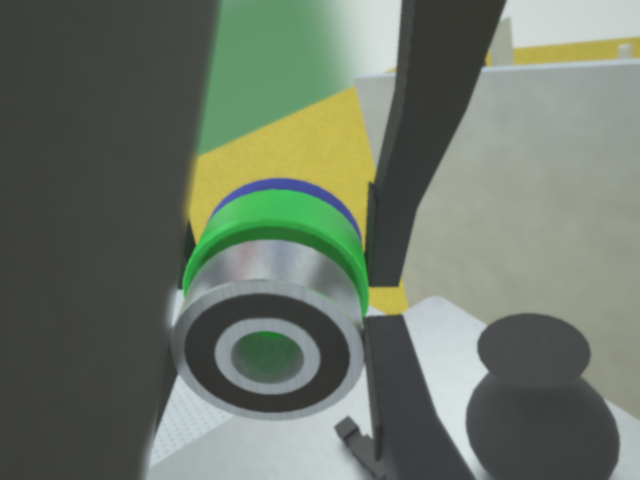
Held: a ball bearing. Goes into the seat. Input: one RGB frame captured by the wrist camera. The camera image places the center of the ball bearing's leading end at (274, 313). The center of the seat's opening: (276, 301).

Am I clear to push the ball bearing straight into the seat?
Yes. It's lined up and straight, so slide it straight in.
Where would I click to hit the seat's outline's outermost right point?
(357, 312)
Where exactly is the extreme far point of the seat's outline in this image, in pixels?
(267, 360)
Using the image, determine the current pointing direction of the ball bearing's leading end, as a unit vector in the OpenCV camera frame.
[0.02, -0.52, 0.86]
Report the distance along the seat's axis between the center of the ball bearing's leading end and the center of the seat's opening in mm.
5 mm
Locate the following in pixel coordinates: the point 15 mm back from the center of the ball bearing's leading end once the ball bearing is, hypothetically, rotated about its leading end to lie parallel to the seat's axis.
(267, 358)
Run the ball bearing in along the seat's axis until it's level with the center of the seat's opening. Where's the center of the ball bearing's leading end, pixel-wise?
(276, 301)
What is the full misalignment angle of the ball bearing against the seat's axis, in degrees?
0°
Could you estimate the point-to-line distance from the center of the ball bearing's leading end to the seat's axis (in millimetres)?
0 mm
